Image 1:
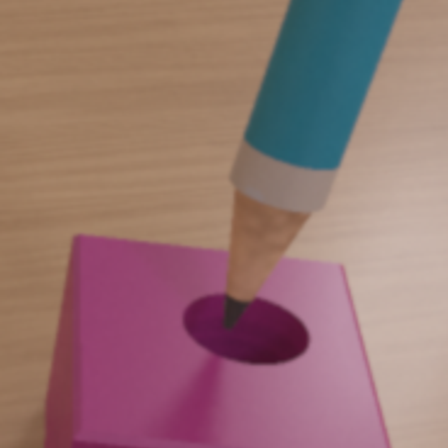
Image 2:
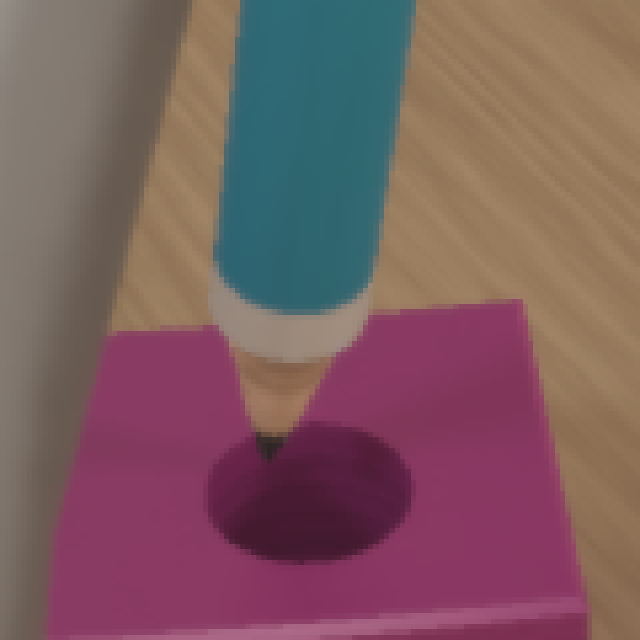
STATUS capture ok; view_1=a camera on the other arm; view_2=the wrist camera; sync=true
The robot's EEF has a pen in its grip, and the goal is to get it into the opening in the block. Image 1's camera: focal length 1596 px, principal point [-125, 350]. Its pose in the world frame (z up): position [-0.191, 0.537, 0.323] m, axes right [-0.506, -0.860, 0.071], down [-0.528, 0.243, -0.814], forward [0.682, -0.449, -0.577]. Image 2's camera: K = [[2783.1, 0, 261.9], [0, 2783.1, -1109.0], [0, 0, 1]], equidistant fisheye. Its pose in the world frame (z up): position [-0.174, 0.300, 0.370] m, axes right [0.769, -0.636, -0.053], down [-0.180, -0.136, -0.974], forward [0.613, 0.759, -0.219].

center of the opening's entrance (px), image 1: [245, 328]
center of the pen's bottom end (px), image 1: [227, 327]
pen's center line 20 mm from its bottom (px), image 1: [284, 168]
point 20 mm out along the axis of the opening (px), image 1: [283, 177]
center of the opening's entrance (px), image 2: [308, 491]
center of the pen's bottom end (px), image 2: [268, 455]
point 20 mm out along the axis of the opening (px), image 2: [295, 292]
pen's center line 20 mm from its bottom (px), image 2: [292, 278]
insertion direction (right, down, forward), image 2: [0.05, 0.97, 0.22]
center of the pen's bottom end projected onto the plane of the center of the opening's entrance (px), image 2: [269, 469]
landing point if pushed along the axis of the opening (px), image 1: [224, 338]

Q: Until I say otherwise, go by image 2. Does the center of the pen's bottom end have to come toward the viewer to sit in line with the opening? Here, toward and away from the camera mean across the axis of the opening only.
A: yes

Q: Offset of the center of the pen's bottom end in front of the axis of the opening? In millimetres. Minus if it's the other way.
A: -2.6

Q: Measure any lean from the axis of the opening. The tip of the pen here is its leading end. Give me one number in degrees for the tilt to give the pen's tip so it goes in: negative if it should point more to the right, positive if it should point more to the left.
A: -7°

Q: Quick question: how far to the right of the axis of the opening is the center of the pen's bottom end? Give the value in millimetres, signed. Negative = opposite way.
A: -2.7

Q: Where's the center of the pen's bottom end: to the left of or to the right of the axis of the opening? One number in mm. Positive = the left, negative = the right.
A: 2.7

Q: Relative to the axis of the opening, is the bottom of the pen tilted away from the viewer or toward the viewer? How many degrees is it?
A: 7° away

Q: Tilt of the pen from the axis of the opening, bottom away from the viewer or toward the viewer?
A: away

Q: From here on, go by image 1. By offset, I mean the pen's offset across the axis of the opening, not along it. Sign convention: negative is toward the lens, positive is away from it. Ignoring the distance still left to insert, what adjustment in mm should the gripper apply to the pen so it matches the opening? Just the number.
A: 3.1

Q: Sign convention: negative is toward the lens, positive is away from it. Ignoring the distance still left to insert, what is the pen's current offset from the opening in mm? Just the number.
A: -3.1

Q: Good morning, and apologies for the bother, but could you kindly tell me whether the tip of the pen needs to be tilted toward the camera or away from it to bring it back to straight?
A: Away

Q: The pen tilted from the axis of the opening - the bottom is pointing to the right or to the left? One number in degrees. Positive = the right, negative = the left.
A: -6

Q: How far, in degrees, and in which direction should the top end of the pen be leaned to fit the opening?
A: 6° to the left
